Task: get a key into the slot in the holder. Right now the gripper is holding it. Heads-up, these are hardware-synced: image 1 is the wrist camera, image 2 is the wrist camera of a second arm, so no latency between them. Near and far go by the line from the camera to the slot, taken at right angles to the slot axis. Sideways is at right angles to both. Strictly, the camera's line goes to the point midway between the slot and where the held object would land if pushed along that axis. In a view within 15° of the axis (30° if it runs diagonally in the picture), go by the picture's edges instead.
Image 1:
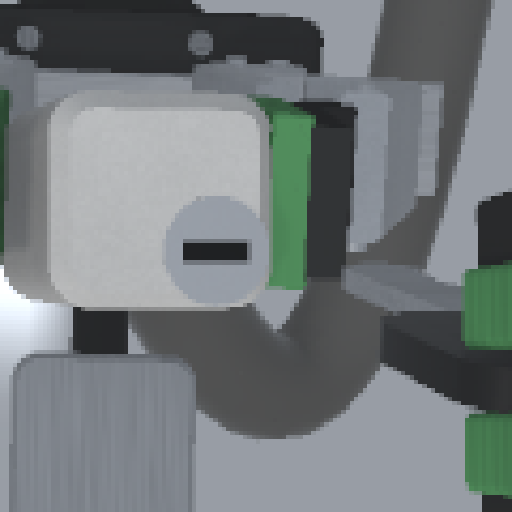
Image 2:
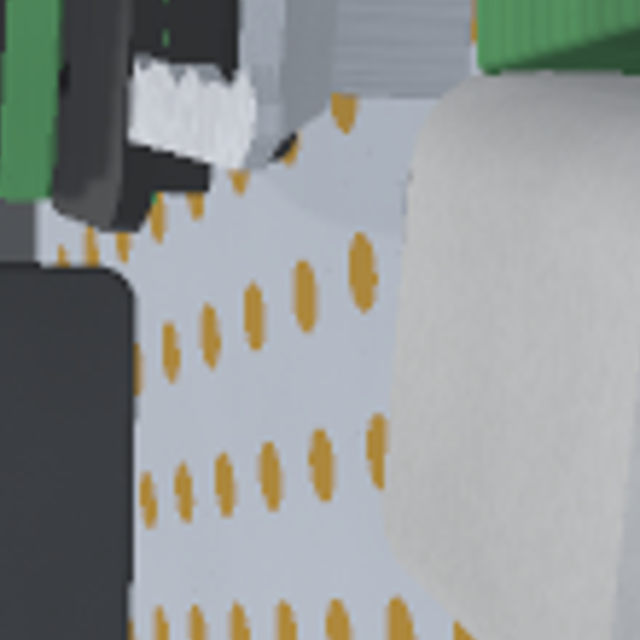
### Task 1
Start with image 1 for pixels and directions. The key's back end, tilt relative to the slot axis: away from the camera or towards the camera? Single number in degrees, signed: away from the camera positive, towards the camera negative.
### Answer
-1

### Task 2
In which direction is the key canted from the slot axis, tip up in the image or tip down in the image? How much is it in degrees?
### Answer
7° up

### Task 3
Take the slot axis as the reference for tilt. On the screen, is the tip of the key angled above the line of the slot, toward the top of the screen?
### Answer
Yes

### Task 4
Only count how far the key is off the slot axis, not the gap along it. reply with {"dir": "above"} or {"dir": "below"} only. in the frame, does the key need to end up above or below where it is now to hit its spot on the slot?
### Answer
{"dir": "above"}

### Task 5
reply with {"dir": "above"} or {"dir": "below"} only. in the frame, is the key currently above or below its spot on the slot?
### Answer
{"dir": "below"}

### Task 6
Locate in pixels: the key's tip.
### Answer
(373, 274)

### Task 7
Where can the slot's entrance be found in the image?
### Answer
(217, 250)

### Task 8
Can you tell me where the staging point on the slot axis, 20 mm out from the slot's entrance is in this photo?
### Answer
(263, 251)

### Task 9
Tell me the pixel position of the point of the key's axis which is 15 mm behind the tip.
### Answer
(427, 296)

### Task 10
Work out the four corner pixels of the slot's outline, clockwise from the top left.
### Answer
(183, 240), (250, 240), (250, 261), (183, 261)

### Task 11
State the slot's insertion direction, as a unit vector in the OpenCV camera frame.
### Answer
[-0.26, -0.10, 0.96]

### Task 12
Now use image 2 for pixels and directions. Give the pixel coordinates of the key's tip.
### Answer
(268, 120)

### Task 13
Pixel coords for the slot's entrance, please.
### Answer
(525, 212)

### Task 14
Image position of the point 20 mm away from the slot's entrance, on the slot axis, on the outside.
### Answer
(425, 173)

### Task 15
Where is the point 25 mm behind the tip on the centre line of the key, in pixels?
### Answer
(171, 99)

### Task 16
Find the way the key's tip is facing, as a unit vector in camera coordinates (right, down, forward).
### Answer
[0.26, 0.18, -0.95]

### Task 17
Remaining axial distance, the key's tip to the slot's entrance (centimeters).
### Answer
5.65 cm

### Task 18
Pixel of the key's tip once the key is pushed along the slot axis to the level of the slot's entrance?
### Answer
(488, 210)

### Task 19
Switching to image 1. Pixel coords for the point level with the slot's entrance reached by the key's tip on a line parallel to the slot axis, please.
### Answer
(217, 267)

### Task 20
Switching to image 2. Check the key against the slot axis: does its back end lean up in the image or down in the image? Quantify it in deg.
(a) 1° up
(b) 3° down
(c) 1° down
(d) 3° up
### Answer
b
